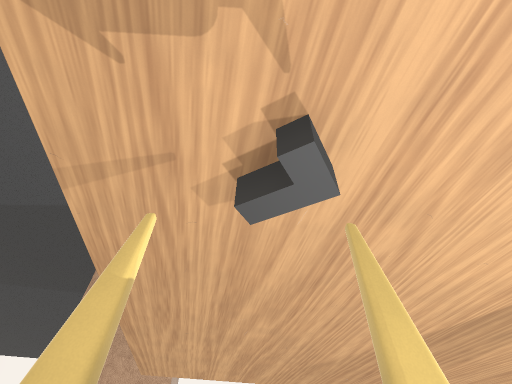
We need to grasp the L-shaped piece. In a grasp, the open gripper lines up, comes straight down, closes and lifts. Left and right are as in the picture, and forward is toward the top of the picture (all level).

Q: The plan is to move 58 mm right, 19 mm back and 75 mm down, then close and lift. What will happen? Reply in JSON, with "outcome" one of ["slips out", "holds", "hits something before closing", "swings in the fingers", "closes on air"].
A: {"outcome": "holds"}

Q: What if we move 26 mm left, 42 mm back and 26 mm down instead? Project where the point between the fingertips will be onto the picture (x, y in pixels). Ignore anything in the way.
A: (215, 229)

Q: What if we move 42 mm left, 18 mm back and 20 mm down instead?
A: (183, 212)

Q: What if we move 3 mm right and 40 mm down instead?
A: (259, 170)

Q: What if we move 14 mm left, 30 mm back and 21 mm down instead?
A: (231, 225)
